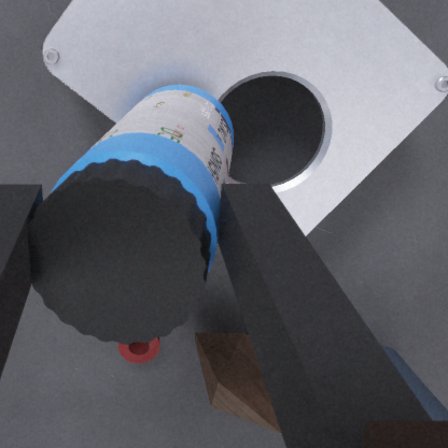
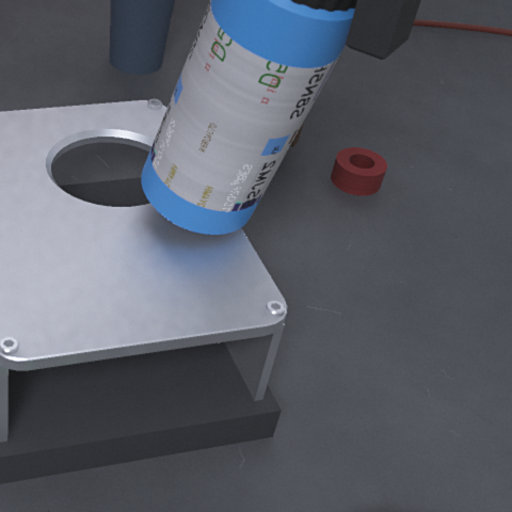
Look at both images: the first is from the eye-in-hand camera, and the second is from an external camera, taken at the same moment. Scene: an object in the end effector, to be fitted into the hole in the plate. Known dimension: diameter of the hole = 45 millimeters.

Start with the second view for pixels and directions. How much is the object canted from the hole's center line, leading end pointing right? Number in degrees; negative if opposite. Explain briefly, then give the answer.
Leading end at (195, 195)
50 mm back along its center line: (251, 77)
If it were straight, that would be at (219, 60)
The difference has a component of 33.4 px right
At about 3.34 px/mm, that's 33.4 / 3.34 = 10.0 mm
Its back end leans asin(10.0 / 50) = 12° that way, so its leading end points left
Final answer: -12
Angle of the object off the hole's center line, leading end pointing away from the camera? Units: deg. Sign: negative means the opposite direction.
6
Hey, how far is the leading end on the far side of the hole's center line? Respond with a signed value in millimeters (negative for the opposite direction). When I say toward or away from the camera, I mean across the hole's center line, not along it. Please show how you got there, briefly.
The second view: leading end at (195, 195), hole at (113, 165)
The first view: leading end at (180, 136), hole at (268, 135)
Let g be the gap along the axis, d the offset away from the second view's camera, and s the offset to the right in the second view
s ≈ 29.6 mm
In the second view it looks -7.1 mm out along the axis: 0.83 g + 0.56 d - 0.03 s = -7.1
In the first view it looks -21.6 mm out along the axis: 0.36 g + 0.9 d - 0.26 s = -21.6
Solving: g = 4.0 mm, d = -17.1 mm
Final answer: -17.1
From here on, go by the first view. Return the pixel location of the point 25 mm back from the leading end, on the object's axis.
(169, 156)
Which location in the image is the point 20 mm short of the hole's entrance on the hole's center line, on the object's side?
(282, 150)
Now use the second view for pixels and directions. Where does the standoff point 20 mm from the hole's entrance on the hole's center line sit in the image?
(118, 117)
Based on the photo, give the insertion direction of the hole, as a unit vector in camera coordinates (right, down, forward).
[-0.06, 0.72, 0.69]
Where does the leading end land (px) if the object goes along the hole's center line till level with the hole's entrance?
(193, 205)
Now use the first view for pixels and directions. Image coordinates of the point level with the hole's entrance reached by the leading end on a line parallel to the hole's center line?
(179, 133)
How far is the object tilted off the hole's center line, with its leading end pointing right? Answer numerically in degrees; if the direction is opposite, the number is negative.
13
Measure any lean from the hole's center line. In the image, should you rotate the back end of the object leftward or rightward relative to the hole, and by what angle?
Rightward, 13°
